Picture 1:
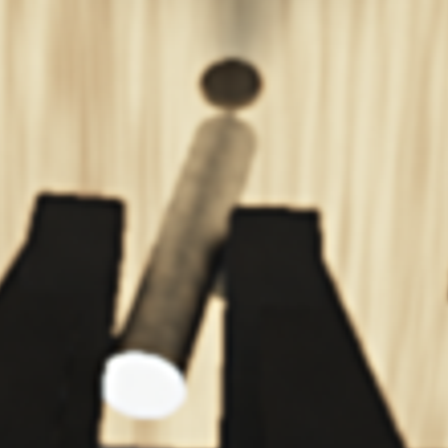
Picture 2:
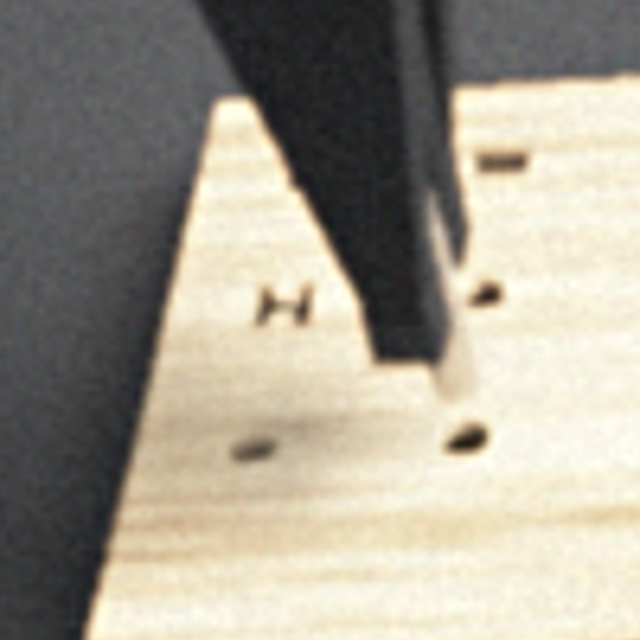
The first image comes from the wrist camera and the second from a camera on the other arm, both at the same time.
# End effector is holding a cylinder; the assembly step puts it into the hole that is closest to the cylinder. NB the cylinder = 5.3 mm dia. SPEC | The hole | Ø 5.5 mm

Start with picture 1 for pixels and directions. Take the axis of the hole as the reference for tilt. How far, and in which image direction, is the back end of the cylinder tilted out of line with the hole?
7° to the left
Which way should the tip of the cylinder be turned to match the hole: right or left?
Left
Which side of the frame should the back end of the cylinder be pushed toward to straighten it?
Right
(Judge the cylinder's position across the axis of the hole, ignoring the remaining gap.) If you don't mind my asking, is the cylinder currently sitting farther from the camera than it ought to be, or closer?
farther
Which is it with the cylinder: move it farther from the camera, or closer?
Move it closer to the camera, 0.7 mm.
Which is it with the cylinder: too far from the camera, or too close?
Too far from the camera, 0.7 mm.
